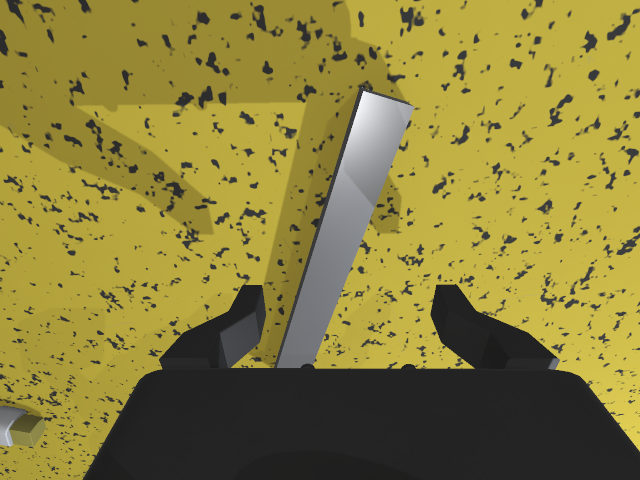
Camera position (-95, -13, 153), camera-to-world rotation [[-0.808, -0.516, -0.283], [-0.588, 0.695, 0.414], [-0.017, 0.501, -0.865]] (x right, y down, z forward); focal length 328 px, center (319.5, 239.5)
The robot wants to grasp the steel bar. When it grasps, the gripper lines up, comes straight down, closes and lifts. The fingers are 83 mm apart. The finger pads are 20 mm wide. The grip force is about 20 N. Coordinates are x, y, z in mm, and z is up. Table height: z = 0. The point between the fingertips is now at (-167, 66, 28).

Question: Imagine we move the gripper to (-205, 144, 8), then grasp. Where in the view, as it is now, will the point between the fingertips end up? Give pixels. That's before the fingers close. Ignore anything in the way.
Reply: (318, 378)

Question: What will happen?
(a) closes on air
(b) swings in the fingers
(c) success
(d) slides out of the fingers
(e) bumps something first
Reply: b

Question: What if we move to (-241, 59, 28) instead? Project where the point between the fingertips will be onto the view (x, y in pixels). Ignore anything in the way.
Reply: (461, 355)

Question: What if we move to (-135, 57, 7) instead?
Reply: (307, 233)
